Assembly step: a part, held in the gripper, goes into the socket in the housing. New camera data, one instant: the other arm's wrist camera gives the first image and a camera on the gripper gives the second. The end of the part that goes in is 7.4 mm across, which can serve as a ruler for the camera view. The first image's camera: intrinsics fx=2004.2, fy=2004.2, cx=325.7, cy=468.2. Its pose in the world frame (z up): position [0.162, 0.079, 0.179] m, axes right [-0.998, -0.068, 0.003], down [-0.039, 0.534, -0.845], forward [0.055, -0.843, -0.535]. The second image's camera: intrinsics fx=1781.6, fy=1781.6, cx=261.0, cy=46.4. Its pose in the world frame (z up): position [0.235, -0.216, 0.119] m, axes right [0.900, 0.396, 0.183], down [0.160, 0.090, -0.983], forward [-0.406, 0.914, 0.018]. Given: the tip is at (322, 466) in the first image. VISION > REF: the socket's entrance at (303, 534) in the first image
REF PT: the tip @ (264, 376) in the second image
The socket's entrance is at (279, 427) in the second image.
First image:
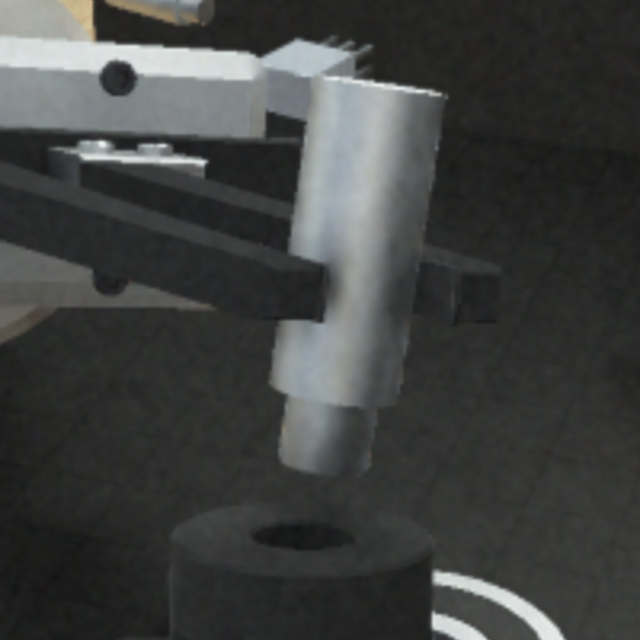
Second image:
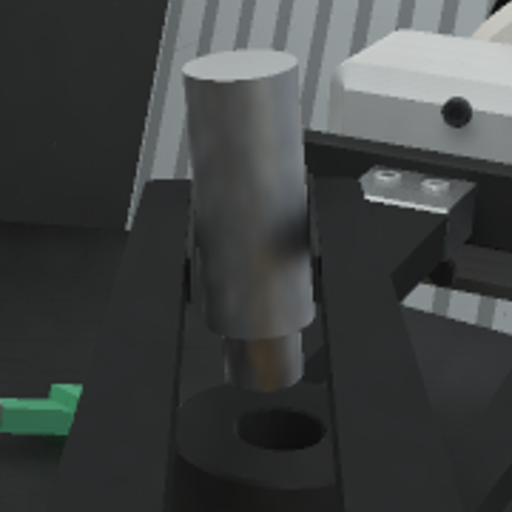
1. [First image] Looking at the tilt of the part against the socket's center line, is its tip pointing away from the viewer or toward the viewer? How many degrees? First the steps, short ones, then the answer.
If it were straight, the part would be seen about 76° from end-on
It's seen about 78° from end-on
Its rear end leans 78 - 76 = 2° away from the viewer, so its tip points toward the viewer
So: Toward, 2 deg
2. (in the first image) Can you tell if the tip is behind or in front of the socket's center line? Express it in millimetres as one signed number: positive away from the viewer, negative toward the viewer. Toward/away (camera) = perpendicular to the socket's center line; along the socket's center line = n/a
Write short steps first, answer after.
The first image: tip at (322, 466), socket at (303, 534)
The second image: tip at (264, 376), socket at (279, 427)
Let g be the gap along the axis, d the offset away from the first image's camera, and s the offset to the right in the first image
s ≈ 1.4 mm
In the first image it looks 5.6 mm out along the axis: 0.96 g + 0.27 d = 5.6
In the second image it looks 4.7 mm out along the axis: 0.88 g - 0.44 d + 0.16 s = 4.7
Solving: g = 5.6 mm, d = 1.0 mm
So: 1.0
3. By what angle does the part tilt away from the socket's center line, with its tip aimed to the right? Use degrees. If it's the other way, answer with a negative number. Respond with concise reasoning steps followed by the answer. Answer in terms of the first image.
Tip at (322, 466)
30 mm back along its center line: (378, 94)
If it were straight, that would be at (332, 91)
The difference has a component of 46.5 px to the right
At about 12.85 px/mm, that's 46.5 / 12.85 = 3.6 mm
Its rear end leans asin(3.6 / 30) = 7° that way, so its tip points to the left
So: -7
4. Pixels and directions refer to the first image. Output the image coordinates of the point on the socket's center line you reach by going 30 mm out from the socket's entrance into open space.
(311, 163)
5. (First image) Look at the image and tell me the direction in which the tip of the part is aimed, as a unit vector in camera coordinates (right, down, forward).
[-0.15, 0.97, 0.21]
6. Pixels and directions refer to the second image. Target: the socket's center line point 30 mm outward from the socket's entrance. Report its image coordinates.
(296, 131)
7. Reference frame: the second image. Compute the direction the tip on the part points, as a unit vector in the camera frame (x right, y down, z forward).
[0.07, 0.97, 0.25]
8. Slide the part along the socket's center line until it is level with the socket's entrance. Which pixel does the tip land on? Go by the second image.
(262, 428)
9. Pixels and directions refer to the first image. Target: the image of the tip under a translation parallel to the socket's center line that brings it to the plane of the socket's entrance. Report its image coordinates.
(321, 531)
